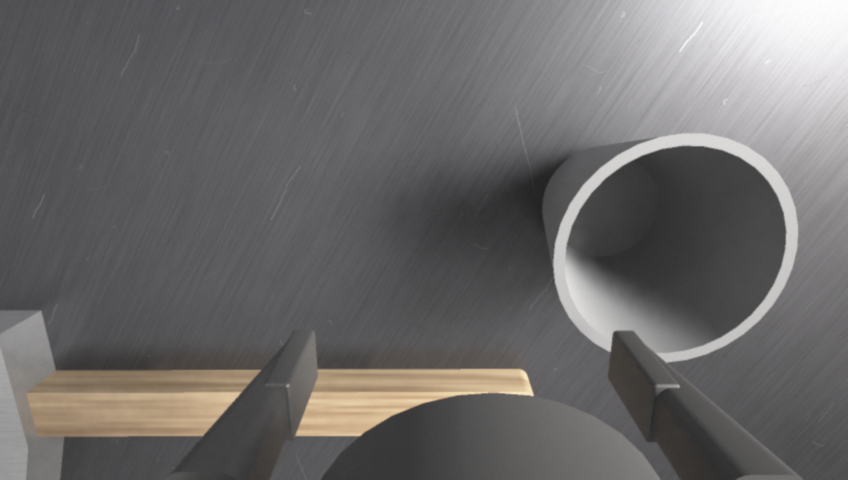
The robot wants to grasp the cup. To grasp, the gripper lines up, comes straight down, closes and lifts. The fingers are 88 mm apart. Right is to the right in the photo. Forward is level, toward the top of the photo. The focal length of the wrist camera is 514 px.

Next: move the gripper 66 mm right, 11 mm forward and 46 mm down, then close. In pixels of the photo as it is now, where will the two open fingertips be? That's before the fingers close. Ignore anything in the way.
[513, 267] and [746, 267]

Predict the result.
It's held firmly, and lifts cleanly.

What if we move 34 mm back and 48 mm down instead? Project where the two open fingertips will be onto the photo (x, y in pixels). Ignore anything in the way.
[345, 369] and [560, 370]

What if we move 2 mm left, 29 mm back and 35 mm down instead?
[334, 375] and [565, 376]

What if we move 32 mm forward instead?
[310, 253] and [621, 253]
